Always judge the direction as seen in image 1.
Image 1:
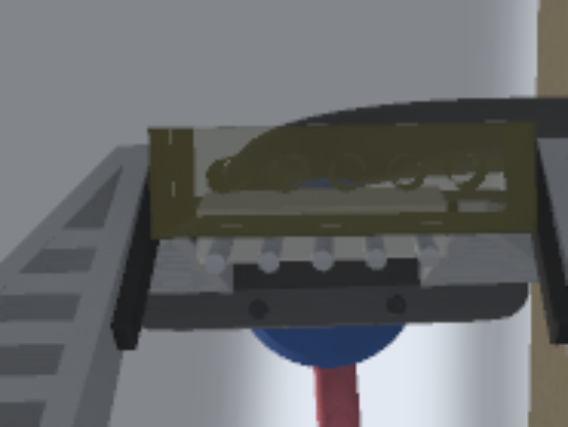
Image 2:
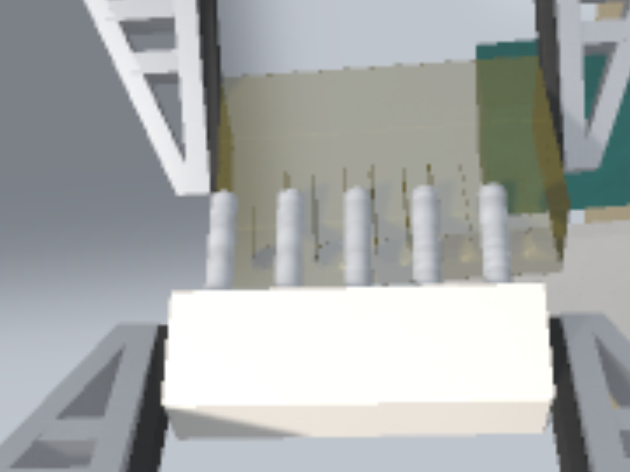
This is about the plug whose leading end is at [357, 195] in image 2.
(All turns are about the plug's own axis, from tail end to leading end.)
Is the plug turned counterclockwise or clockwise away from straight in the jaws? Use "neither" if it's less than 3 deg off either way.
neither
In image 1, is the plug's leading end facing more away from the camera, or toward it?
Toward
